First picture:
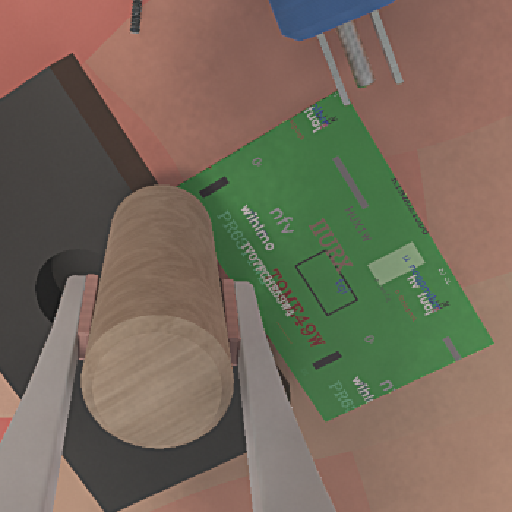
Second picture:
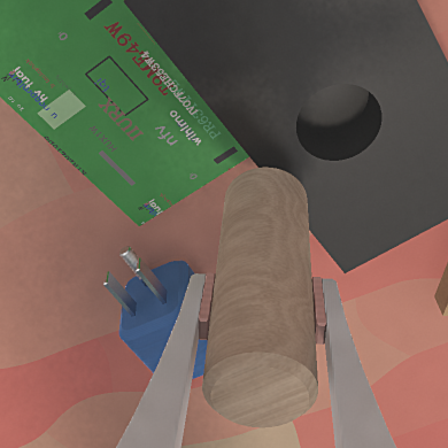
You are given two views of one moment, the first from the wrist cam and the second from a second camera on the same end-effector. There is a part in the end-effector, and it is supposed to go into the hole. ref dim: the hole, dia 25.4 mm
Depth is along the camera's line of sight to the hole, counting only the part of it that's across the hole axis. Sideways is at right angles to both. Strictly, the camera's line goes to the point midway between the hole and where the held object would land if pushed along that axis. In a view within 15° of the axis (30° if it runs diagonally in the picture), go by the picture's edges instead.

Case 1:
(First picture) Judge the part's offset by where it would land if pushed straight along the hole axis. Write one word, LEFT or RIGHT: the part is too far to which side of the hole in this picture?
RIGHT
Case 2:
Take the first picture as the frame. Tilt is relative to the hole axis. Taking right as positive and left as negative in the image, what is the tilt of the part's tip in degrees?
-6°
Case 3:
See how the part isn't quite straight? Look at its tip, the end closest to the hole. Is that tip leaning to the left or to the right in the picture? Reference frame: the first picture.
Left
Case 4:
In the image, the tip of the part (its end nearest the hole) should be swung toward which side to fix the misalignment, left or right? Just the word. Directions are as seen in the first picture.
right
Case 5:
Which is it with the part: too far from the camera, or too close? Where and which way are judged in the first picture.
Too close to the camera, 28 mm.
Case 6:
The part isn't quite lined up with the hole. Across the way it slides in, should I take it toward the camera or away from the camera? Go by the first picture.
away
